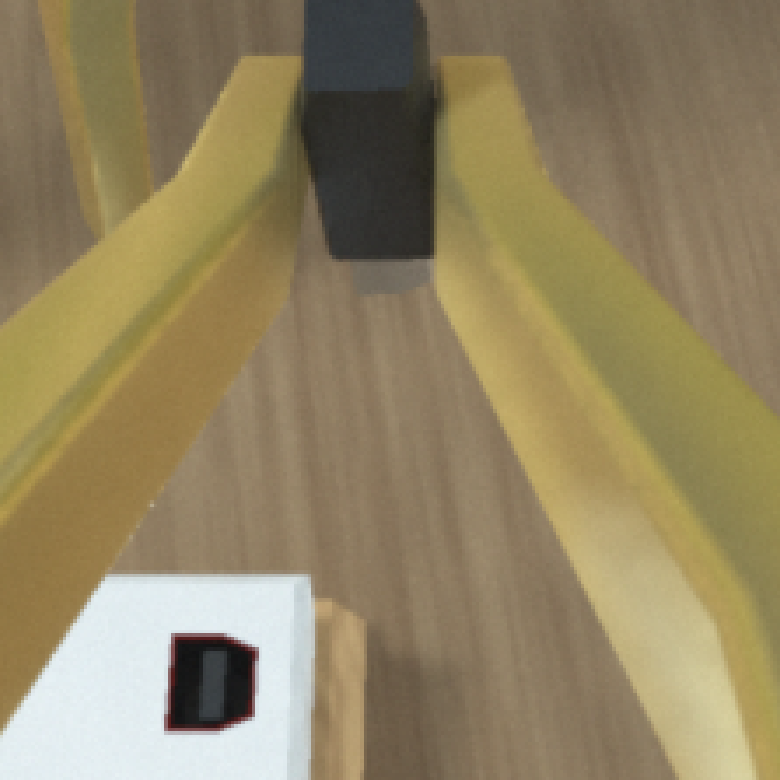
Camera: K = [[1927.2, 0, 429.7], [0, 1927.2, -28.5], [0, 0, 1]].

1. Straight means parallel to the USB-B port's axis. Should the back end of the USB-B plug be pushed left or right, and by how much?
Right, 3°

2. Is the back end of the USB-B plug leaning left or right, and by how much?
Left, 3°

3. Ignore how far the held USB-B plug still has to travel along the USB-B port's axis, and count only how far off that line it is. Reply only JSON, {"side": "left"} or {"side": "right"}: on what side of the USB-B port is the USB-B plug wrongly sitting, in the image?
{"side": "right"}

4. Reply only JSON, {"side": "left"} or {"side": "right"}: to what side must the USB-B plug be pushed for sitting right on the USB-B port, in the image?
{"side": "left"}

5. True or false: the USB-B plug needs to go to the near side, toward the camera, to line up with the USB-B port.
True
